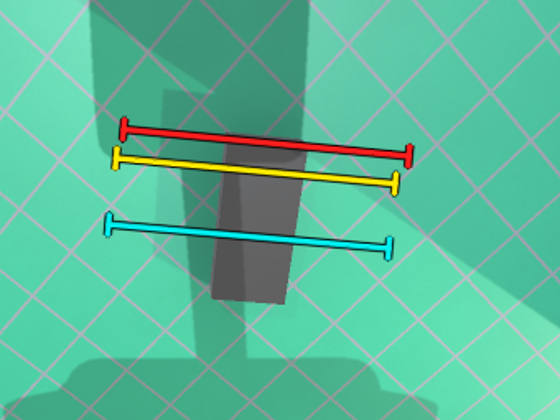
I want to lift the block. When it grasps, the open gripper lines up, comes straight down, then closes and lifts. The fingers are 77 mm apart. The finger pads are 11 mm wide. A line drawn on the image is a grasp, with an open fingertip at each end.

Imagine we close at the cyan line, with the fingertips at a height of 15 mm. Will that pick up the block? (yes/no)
no
